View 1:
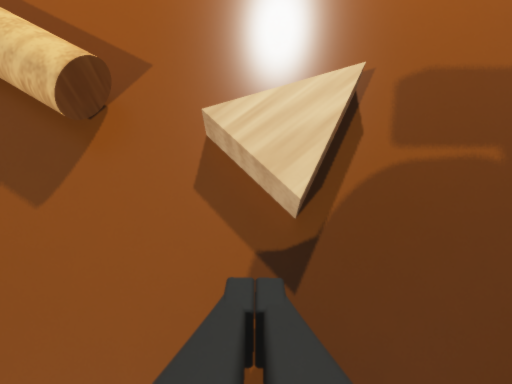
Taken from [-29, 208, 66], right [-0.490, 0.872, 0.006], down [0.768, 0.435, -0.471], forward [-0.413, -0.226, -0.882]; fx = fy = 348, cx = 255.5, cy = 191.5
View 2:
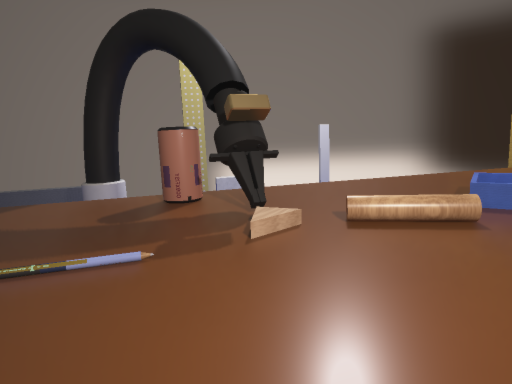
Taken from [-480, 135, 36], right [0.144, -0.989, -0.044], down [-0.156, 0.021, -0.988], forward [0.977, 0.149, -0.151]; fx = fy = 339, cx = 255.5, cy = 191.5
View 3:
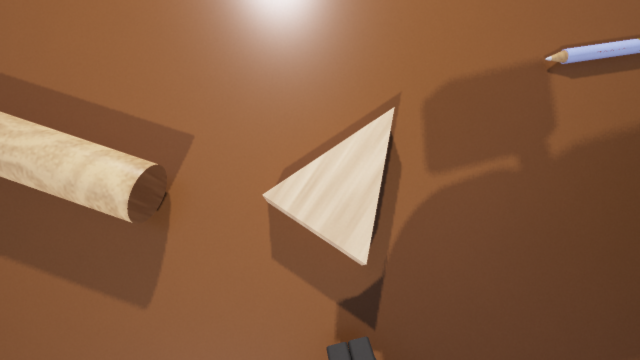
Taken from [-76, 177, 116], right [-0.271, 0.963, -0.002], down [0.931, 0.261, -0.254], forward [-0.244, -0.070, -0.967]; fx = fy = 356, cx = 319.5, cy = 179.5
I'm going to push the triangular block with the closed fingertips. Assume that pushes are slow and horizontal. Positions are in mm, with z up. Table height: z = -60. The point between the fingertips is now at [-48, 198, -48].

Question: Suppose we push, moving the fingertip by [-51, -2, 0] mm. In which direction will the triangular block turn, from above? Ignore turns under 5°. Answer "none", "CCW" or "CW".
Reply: CCW
